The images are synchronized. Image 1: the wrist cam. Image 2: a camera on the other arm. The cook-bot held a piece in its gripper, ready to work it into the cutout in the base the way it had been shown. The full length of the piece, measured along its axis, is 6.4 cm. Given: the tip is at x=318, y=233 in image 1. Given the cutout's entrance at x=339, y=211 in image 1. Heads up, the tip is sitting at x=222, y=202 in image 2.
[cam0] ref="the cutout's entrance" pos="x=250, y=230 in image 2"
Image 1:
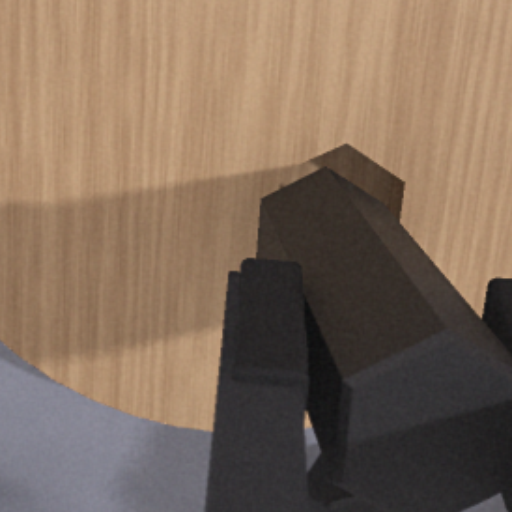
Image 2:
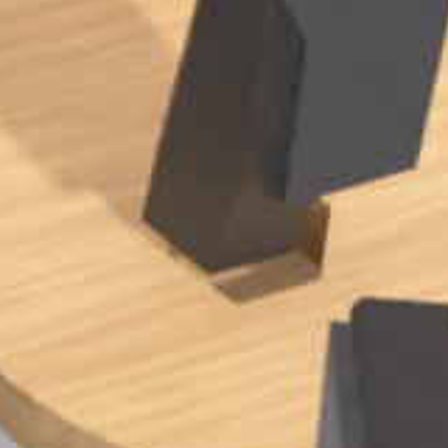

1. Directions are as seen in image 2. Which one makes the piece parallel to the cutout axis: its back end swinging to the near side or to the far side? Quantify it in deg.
Far side, 5°
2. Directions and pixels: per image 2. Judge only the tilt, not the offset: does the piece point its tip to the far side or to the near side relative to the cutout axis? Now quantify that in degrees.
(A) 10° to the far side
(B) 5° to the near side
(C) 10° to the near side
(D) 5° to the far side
D
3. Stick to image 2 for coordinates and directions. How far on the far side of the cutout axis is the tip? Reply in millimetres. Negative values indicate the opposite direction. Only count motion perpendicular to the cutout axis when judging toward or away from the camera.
1.7
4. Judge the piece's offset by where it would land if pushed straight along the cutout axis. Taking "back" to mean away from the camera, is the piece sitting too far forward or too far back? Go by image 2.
too far back
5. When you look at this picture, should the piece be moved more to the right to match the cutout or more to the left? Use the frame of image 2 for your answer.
right
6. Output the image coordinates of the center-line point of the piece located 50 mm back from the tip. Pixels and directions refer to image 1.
x=398, y=373
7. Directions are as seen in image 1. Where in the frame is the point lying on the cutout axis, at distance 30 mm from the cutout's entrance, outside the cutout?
x=352, y=290
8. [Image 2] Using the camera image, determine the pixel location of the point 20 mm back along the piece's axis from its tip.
x=249, y=123
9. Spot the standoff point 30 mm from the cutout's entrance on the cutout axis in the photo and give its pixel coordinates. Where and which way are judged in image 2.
x=265, y=89
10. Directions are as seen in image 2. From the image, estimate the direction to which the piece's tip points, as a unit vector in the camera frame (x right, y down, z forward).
[-0.15, 0.49, 0.86]
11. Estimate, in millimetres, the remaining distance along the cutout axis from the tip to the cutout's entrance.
3.5 mm
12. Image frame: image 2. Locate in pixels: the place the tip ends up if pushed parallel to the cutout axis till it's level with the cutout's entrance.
x=221, y=216
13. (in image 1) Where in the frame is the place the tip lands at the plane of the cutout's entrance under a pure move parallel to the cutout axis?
x=317, y=225
